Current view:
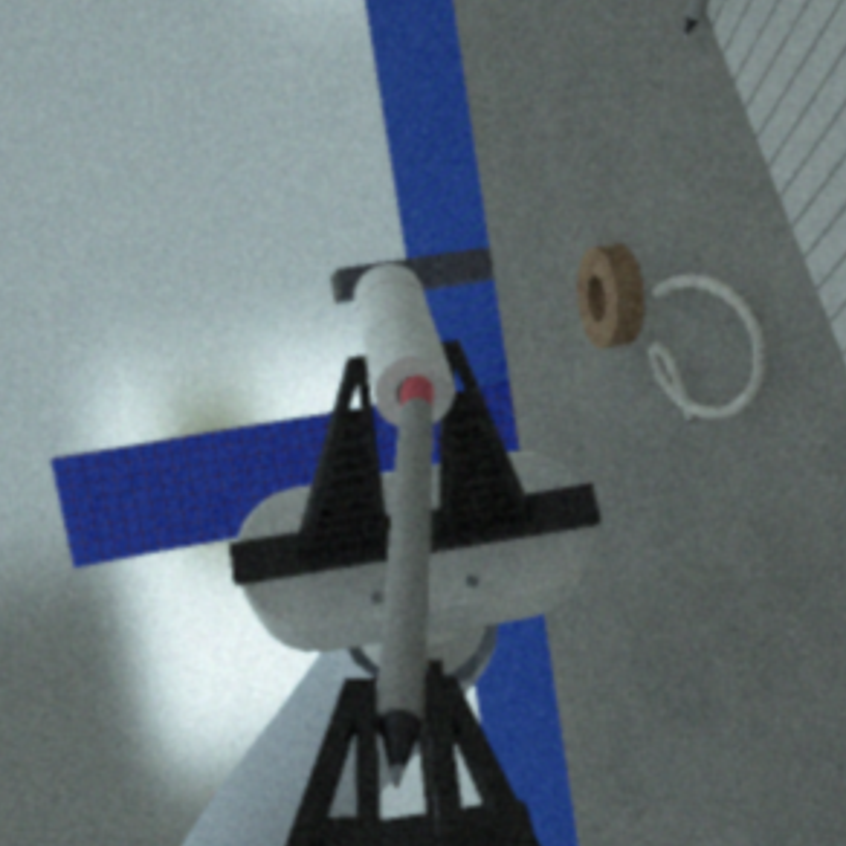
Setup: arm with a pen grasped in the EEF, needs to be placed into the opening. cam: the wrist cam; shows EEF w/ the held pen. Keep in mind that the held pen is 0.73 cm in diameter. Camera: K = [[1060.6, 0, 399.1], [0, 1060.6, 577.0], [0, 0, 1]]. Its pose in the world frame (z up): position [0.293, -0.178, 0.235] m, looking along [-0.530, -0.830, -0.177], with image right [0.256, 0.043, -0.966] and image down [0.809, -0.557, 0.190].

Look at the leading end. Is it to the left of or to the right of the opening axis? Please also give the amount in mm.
1.0 mm right
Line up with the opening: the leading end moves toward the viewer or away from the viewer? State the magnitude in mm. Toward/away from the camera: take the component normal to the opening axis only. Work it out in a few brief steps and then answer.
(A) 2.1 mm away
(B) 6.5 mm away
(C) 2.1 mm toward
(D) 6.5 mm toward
Leading end at (418, 388), opening at (414, 393)
Gap along the axis ≈ 2.3 mm
Pushed straight in, it lands at (416, 383)
Its miss has a component of 8.3 px toward the viewer
Scale that way ≈ 3.91 px/mm
Offset = 8.3 / 3.91 = 2.1 mm
Answer: A
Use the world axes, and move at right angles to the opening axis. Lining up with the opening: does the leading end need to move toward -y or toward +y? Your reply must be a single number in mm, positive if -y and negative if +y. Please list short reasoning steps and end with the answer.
Move to the right ≈ -1.0 mm, along [0.06, 0.24, -0.97]
Move away from the viewer ≈ 2.1 mm, along [0.35, -0.92, -0.21]
y: -1.0 × 0.24 + 2.1 × -0.92 = -2.2 mm
Answer: 2.2
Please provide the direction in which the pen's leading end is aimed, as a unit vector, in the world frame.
[-0.89, -0.34, -0.29]
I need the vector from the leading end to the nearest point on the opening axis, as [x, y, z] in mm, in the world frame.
[0.7, -2.2, 0.6]
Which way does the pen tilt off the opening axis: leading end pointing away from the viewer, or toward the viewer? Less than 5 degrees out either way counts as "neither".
neither
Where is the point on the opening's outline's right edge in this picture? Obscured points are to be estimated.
(431, 388)
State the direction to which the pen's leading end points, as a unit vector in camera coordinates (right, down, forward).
[0.04, -0.59, 0.81]
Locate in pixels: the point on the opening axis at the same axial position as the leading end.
(415, 397)
